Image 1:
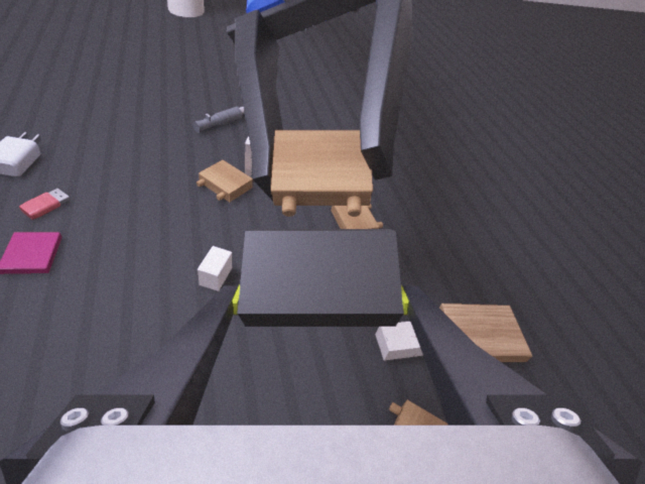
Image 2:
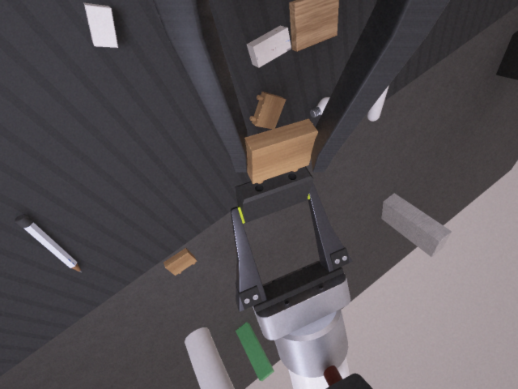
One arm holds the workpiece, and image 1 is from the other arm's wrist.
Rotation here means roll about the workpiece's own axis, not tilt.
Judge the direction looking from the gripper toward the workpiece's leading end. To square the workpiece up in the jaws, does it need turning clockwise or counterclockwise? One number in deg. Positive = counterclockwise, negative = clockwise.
-22
